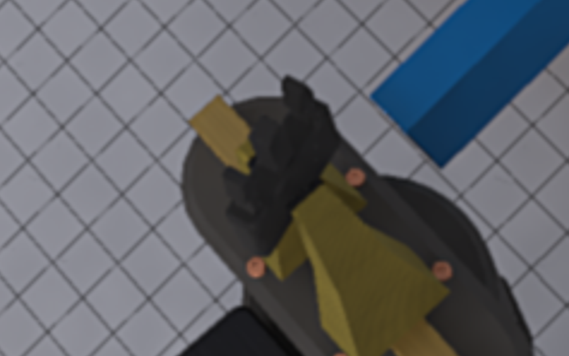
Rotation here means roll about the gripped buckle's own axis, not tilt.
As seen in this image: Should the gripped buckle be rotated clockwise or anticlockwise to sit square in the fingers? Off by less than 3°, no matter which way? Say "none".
Clockwise
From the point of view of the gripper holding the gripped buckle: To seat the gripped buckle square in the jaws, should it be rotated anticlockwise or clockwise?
Anticlockwise
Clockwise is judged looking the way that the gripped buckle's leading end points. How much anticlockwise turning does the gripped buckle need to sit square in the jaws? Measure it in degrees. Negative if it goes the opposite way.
19
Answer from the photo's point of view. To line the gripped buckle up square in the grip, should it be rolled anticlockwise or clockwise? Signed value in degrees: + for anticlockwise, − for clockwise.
-19
